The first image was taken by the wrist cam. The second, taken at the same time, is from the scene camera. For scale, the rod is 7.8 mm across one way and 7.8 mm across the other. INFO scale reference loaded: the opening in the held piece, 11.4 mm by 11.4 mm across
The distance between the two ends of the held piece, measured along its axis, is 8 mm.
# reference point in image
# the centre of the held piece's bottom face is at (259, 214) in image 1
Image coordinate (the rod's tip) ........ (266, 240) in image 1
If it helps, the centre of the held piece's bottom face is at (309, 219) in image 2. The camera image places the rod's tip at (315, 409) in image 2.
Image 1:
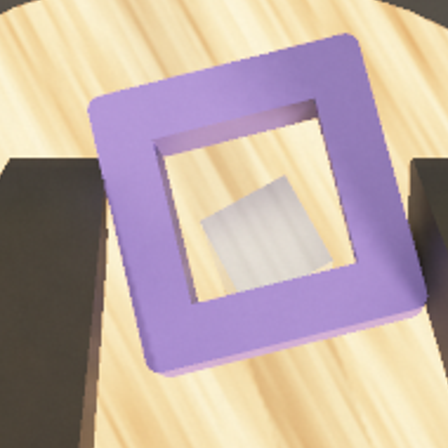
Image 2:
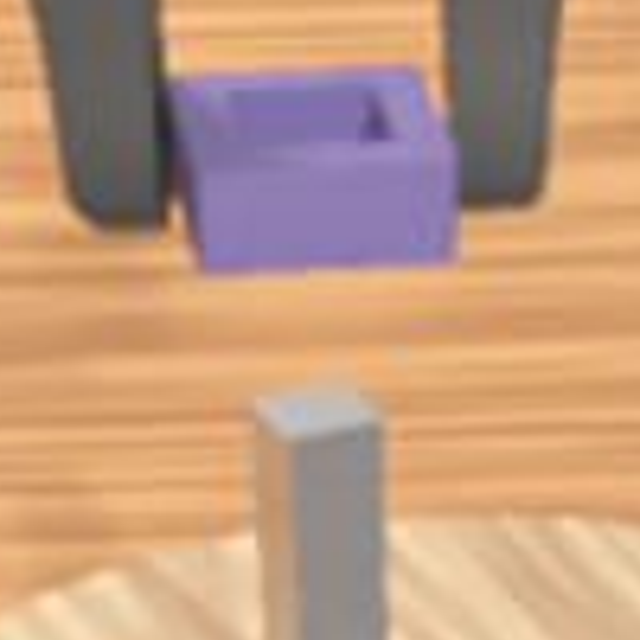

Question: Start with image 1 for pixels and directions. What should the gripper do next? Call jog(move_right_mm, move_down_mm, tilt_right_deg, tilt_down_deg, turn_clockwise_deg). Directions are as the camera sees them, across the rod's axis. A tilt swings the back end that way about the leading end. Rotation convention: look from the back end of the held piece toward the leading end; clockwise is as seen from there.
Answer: jog(0.2, -0.1, 2, -1, -15)
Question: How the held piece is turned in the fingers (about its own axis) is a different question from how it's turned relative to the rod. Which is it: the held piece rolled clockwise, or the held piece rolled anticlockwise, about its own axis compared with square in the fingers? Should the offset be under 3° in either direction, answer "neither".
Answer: Anticlockwise
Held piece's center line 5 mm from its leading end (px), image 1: (256, 205)
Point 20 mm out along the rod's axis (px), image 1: (261, 203)
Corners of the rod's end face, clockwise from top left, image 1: (199, 221), (285, 174), (333, 260), (246, 308)
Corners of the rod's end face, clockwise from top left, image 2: (248, 399), (341, 378), (382, 419), (288, 439)
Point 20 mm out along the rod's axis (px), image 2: (304, 158)
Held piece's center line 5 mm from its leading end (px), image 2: (309, 154)
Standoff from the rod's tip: 15.3 mm
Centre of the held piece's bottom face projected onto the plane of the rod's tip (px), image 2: (318, 408)
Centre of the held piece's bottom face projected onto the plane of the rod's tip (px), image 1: (263, 241)
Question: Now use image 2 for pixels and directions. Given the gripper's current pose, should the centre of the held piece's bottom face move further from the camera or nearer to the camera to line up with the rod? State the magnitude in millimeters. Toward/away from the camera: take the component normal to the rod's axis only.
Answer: Nearer, 0.1 mm
